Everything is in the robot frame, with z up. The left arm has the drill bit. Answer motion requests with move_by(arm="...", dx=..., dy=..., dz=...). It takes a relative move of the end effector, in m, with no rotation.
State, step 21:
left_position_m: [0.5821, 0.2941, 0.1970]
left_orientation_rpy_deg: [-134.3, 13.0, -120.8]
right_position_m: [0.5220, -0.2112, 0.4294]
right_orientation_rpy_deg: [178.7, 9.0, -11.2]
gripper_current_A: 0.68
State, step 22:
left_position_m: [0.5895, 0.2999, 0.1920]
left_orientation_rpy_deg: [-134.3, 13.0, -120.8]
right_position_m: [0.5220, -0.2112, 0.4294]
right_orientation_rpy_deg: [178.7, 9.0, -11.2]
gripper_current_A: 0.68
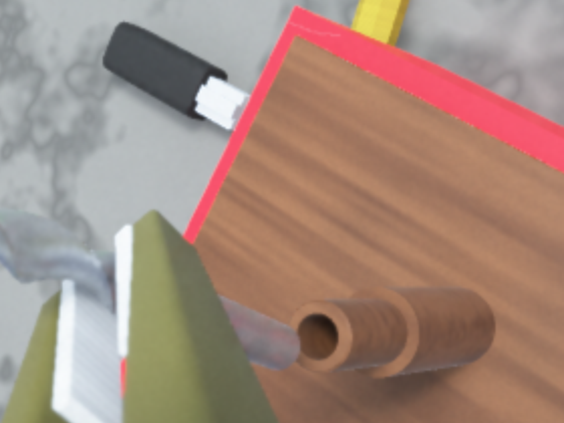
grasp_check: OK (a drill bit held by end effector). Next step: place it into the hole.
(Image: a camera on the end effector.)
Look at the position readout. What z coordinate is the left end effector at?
0.1920 m
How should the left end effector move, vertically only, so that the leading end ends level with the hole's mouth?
move_by(arm="left", dx=0.0000, dy=0.0000, dz=-0.0101)
